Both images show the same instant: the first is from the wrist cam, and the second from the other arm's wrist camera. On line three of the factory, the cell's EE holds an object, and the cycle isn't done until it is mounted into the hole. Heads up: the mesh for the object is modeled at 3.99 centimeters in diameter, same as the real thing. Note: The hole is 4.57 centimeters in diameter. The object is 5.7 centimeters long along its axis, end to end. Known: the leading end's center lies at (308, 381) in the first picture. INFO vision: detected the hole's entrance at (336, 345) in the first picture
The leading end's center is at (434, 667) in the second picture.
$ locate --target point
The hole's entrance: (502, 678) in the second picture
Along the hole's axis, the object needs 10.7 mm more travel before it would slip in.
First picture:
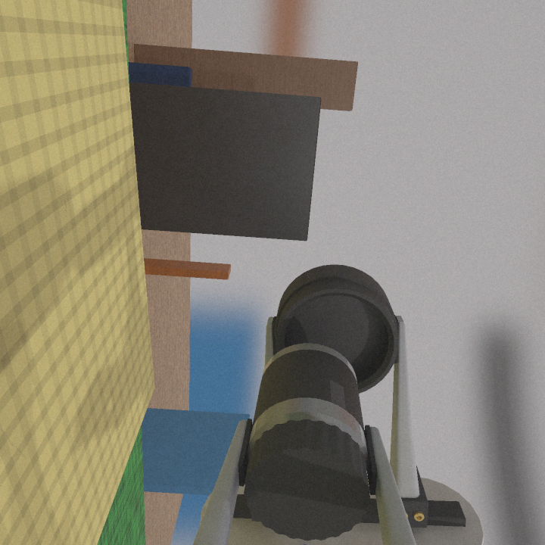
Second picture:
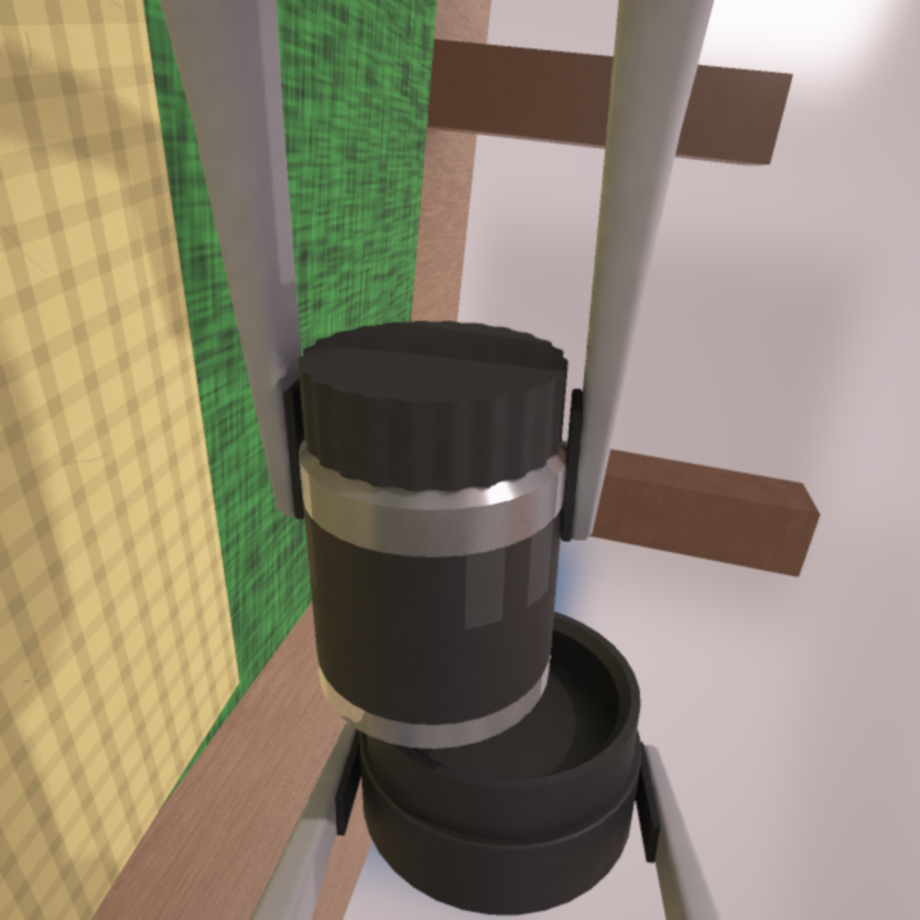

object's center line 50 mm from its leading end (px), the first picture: (306, 477)
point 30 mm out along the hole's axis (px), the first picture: (339, 384)
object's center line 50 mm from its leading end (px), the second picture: (434, 402)
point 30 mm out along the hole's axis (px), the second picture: (509, 544)
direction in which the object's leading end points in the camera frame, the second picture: [-0.02, 0.90, 0.43]
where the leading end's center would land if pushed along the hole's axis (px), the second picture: (434, 714)
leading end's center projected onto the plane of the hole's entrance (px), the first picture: (309, 368)
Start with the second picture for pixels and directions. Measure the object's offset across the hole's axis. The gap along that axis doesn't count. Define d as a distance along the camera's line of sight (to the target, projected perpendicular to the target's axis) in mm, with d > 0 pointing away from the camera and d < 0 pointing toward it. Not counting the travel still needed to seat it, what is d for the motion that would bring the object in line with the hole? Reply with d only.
10.6
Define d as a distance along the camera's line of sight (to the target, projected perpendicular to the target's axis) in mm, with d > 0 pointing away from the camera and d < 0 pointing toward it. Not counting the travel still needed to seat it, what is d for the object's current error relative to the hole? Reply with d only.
-10.6
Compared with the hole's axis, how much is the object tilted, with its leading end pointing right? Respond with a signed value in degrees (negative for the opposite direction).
0
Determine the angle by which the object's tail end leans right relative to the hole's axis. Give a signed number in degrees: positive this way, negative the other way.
0
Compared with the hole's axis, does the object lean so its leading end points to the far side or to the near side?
far side
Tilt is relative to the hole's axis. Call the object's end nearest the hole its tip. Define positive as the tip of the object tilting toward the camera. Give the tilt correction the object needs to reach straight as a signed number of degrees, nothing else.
3
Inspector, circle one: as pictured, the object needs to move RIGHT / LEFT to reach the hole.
Right
